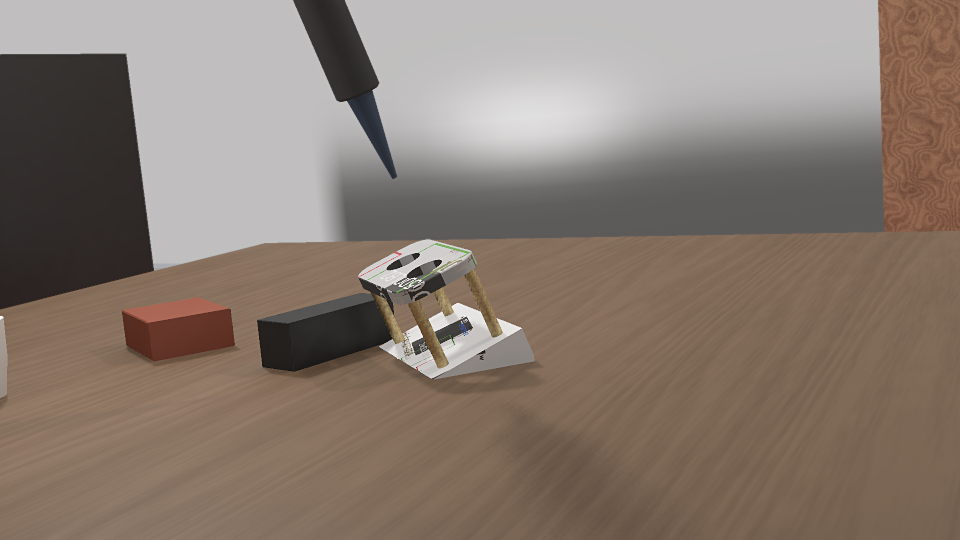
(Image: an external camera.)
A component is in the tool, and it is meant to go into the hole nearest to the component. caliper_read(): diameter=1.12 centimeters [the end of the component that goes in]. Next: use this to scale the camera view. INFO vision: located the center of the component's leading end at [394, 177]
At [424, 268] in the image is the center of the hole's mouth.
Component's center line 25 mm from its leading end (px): [370, 120]
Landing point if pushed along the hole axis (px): [434, 264]
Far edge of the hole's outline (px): [422, 264]
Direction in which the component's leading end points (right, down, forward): [0.36, 0.88, 0.29]
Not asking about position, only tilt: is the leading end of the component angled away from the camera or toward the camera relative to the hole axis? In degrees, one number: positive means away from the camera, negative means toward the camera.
2
